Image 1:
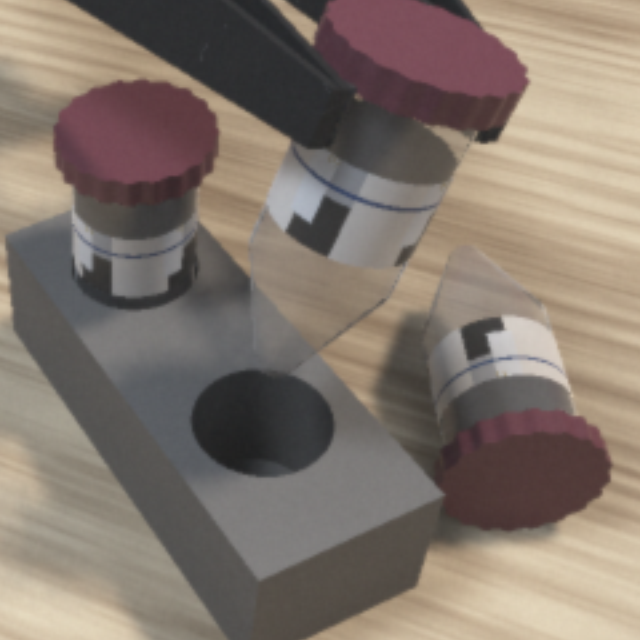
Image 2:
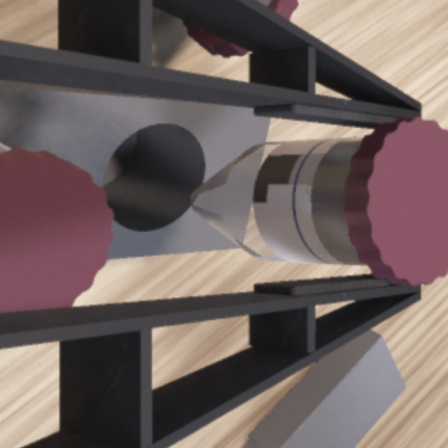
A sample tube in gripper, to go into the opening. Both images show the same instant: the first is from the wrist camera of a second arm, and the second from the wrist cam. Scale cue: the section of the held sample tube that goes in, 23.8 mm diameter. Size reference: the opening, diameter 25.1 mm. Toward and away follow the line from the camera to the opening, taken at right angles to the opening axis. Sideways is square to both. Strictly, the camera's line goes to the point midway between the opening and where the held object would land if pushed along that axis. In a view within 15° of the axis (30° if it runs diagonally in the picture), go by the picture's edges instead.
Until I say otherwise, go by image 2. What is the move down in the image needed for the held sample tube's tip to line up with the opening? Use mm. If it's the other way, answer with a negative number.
0.3

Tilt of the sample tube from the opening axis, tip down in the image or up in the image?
Down

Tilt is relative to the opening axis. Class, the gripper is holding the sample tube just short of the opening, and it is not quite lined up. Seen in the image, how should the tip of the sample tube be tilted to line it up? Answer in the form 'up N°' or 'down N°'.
up 18°

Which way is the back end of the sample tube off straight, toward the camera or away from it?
Toward the camera, by 9°.
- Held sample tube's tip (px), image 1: [271, 366]
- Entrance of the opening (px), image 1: [262, 421]
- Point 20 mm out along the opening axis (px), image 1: [271, 344]
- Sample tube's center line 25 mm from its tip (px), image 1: [329, 244]
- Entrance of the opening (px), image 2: [156, 178]
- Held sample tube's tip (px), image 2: [202, 201]
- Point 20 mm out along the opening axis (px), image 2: [214, 209]
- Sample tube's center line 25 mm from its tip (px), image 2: [286, 201]
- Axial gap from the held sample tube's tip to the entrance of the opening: 15.1 mm
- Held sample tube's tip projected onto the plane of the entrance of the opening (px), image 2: [158, 177]
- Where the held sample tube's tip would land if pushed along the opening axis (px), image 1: [264, 423]
